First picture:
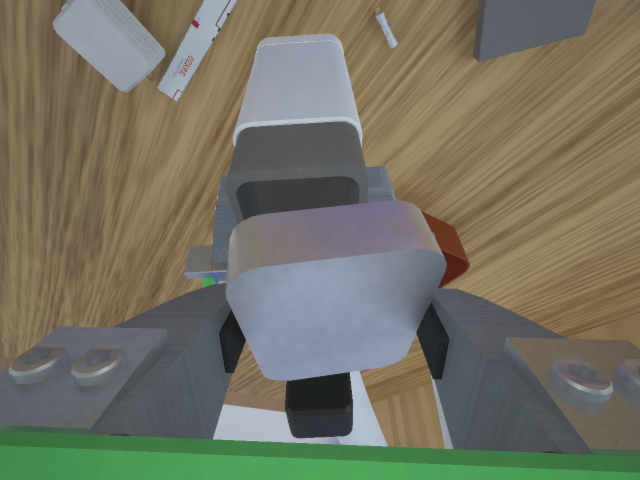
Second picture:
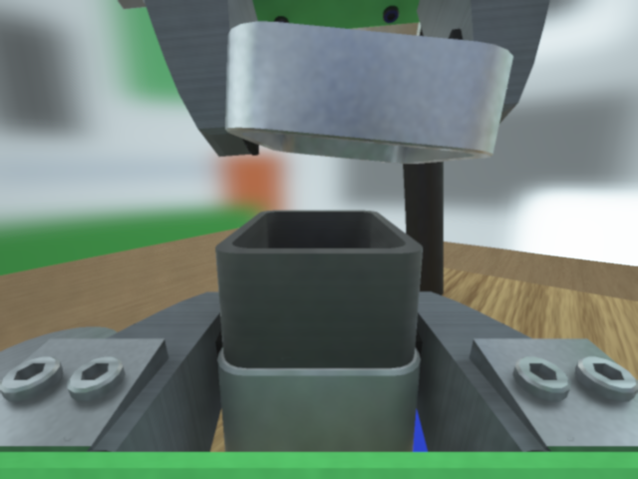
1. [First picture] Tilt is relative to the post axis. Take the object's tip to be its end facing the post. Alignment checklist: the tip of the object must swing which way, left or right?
right

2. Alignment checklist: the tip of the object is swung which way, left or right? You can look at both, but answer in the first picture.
left

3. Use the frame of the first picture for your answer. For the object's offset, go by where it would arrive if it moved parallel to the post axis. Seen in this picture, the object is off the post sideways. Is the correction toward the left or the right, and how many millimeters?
Toward the left, 6.4 mm

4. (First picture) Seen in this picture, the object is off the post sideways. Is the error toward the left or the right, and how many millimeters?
Toward the right, 6.4 mm

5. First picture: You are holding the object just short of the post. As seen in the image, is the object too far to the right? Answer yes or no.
Yes
